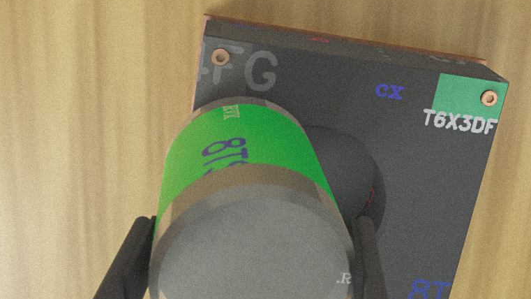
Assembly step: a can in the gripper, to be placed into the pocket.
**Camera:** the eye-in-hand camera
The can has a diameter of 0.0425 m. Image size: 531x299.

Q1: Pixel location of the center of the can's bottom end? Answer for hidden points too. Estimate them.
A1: [239, 164]
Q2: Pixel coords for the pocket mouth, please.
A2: [307, 206]
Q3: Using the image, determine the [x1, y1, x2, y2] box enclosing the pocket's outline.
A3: [225, 129, 386, 277]
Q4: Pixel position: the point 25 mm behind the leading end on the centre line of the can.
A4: [244, 202]
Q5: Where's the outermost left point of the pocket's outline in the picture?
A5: [226, 217]
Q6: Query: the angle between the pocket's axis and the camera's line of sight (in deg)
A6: 27
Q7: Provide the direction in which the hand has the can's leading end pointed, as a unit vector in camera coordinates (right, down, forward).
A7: [-0.15, -0.30, 0.94]
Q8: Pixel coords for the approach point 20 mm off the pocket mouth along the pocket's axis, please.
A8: [314, 239]
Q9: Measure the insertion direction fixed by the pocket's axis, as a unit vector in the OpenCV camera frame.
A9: [-0.10, -0.30, 0.95]
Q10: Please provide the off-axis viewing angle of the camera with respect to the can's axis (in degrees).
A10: 23
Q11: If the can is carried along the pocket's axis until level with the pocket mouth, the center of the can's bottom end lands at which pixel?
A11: [239, 161]
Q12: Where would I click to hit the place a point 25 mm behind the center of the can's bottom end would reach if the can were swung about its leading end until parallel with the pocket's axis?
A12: [240, 202]
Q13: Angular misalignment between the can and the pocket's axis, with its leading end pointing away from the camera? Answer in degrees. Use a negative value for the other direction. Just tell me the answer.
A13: -1
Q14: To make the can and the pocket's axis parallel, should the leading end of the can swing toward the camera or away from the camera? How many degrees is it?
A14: 1 degree away
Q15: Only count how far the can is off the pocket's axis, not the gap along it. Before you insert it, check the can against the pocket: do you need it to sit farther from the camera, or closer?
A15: Farther
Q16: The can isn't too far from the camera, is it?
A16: No, it isn't.
